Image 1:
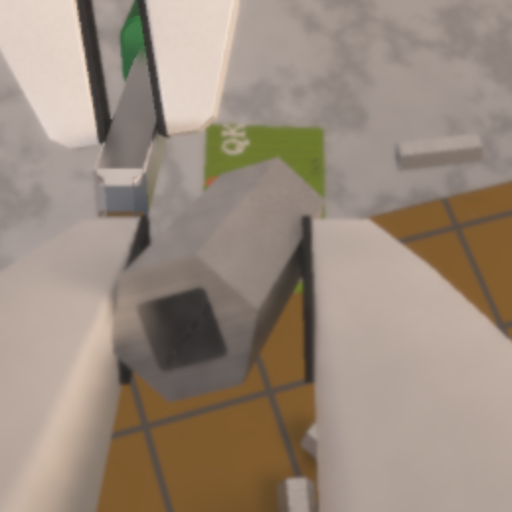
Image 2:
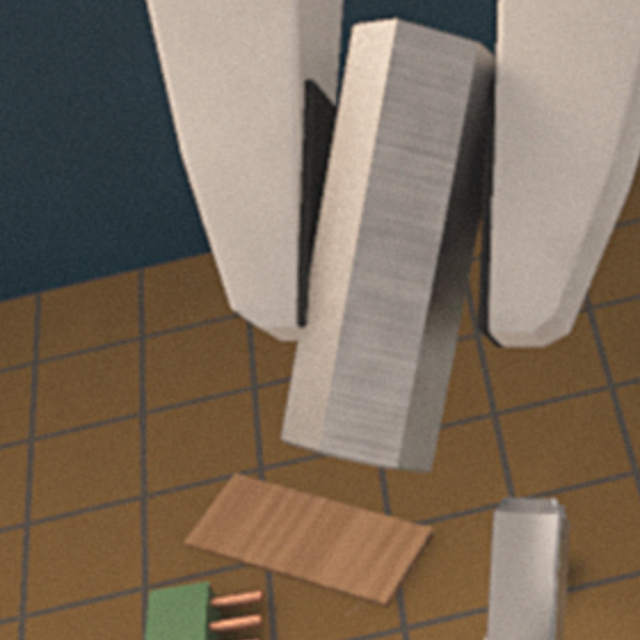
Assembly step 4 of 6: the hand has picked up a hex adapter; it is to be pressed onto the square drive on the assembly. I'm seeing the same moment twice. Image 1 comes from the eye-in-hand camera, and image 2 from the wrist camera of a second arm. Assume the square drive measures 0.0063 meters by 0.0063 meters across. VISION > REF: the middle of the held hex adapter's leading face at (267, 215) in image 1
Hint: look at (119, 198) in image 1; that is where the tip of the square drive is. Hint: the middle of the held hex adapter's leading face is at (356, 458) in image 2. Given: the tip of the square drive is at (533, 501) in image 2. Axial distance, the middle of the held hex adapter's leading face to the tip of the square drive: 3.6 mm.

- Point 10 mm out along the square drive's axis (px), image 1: (108, 234)
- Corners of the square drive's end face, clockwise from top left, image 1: (96, 178), (139, 178), (142, 218), (99, 218)
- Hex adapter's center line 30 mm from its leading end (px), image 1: (204, 300)
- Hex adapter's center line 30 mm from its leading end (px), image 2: (416, 135)
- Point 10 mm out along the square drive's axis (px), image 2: (539, 395)
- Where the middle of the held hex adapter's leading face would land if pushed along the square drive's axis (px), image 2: (354, 495)
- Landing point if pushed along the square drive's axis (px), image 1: (267, 203)

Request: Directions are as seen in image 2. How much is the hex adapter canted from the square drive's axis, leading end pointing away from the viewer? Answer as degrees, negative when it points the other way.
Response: 11

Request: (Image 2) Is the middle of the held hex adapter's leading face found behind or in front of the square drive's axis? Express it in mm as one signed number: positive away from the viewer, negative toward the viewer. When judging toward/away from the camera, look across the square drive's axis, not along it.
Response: 5.0

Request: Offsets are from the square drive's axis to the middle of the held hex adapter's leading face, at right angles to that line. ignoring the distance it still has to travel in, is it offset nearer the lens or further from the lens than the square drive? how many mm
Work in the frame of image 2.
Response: further from the lens, 5.0 mm

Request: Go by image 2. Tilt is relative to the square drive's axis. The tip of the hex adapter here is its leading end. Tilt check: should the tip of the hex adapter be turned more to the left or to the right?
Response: right

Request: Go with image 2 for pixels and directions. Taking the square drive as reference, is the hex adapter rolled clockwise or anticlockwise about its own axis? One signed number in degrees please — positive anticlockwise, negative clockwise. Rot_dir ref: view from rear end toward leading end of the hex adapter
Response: 19

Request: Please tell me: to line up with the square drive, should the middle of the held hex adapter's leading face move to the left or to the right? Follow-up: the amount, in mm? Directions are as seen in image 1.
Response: Left, 17.4 mm

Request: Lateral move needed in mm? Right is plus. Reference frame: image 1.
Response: -17.4 mm

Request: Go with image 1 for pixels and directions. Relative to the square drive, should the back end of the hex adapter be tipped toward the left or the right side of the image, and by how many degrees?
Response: Toward the right side, 12 degrees
